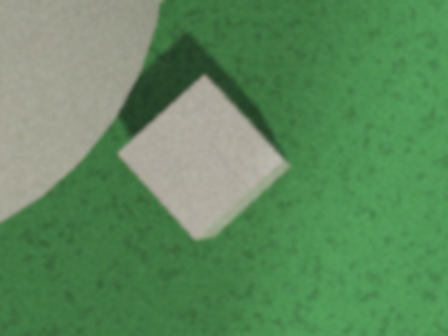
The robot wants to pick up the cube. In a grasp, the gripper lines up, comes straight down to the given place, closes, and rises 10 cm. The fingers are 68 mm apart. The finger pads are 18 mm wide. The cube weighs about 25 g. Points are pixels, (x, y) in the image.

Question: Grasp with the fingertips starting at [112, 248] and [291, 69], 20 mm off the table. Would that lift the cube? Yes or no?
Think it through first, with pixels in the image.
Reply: Way in: clear.
The fingers overlap it by 11 mm from their tips.
Width at the pads: 30 mm
Once gripped, the pads press on it head-on.
Weight: about 25 g
Center of mass: [209, 159], 1 mm horizontally from the middle of where it's gripped
The pads can hold that.
Answer: Yes
